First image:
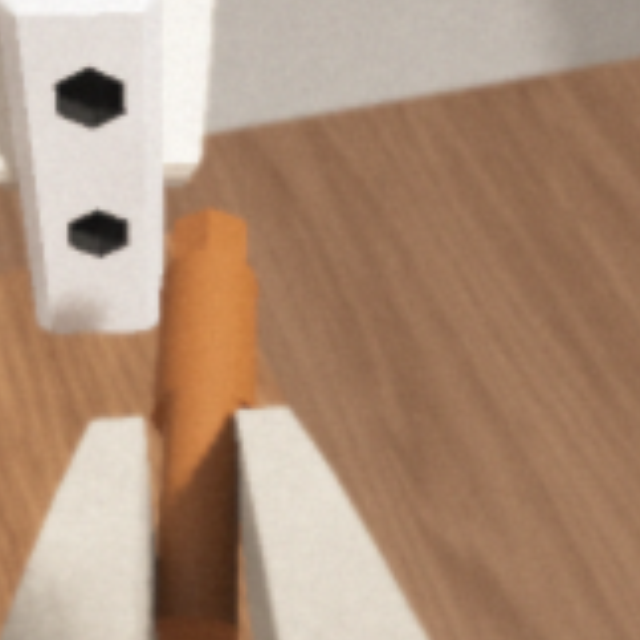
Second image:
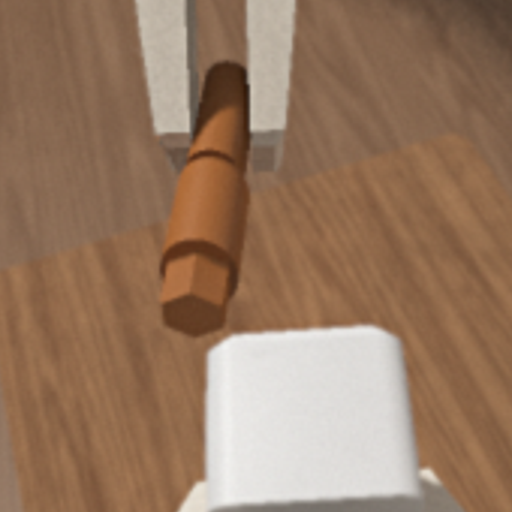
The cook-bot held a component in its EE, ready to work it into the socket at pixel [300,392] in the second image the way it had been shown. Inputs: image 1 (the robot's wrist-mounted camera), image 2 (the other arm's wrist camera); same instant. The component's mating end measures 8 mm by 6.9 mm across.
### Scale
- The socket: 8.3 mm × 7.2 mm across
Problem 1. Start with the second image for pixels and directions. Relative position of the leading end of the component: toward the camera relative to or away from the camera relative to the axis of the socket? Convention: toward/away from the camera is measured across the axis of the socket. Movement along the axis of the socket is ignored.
away

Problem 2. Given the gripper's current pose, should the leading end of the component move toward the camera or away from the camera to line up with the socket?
toward

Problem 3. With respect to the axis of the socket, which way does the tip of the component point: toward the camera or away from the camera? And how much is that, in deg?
toward, 6 deg

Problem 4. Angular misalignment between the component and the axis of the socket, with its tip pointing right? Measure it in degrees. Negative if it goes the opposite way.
-6

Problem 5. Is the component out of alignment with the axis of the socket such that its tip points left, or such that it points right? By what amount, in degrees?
left, 6 deg

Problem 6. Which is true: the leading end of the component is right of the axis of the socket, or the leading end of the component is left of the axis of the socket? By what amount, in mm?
left, 10.9 mm
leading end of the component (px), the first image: [210, 231]
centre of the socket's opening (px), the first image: [90, 99]
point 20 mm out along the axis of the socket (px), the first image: [90, 240]
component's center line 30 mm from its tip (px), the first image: [200, 521]
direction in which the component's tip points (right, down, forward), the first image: [0.05, -0.82, 0.57]
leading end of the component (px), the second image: [192, 316]
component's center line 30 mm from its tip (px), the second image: [221, 148]
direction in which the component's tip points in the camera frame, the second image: [-0.07, 0.78, -0.62]
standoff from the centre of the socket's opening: 13.8 mm
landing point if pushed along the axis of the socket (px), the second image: [190, 427]
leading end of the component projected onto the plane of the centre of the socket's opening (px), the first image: [201, 139]
